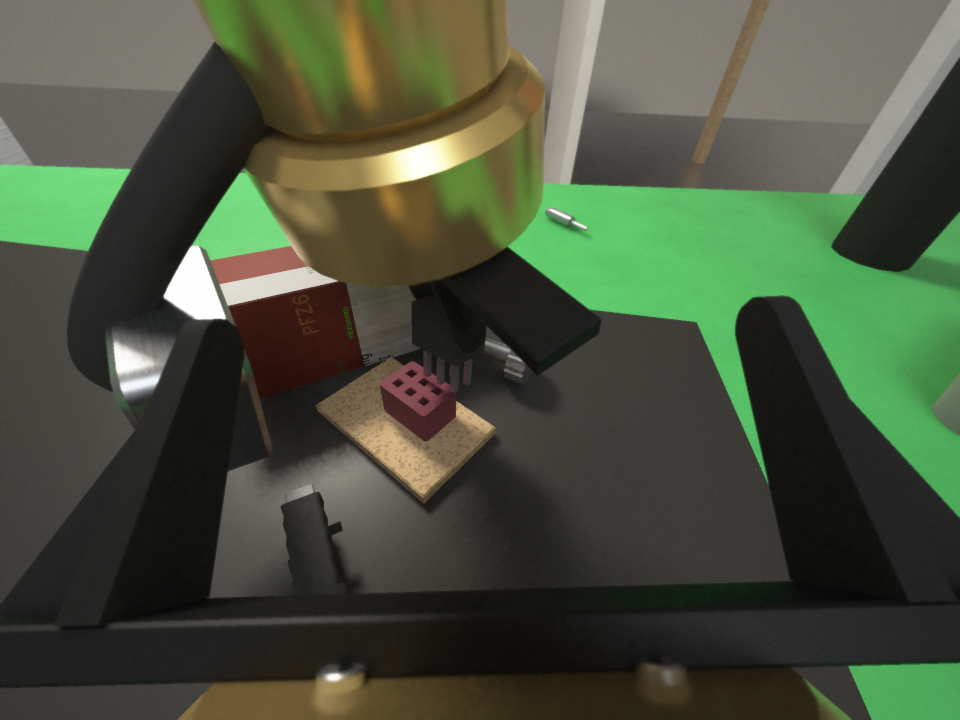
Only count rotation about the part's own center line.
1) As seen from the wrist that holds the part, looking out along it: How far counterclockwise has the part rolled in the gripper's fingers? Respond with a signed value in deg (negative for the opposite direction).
13
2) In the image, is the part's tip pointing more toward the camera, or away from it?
away
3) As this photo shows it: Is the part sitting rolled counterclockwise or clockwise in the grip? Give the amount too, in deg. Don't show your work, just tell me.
counterclockwise, 13 degrees
